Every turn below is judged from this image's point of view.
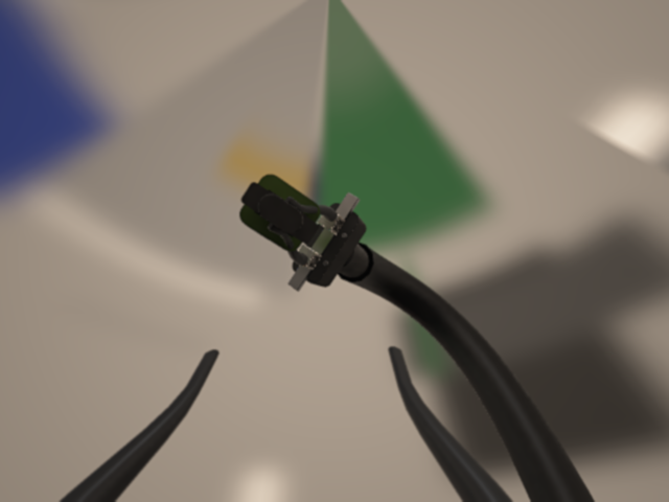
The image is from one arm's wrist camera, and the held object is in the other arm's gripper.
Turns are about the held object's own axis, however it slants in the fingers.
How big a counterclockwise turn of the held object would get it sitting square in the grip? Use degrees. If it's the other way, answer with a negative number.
0
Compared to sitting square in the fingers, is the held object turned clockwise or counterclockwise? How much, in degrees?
0°
